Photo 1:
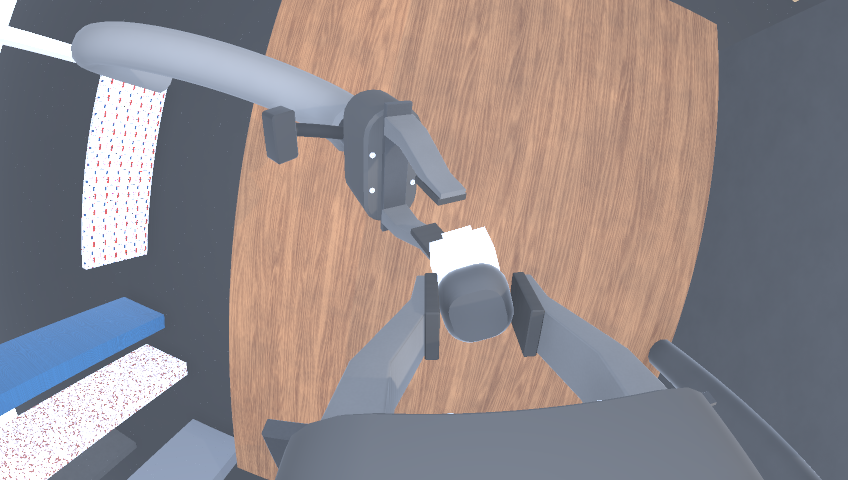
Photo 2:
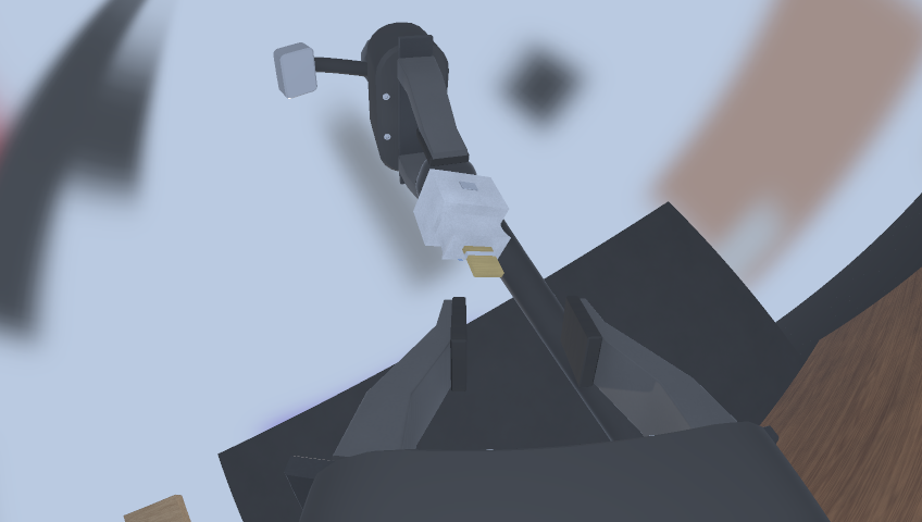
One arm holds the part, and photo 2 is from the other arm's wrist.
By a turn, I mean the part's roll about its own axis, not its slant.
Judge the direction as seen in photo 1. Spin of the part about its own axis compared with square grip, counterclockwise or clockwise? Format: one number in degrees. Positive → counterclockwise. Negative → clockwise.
+17
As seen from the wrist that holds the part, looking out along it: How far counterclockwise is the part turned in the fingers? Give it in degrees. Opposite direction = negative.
+17
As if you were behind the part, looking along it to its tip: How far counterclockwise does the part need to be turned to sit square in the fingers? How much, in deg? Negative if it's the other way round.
-17
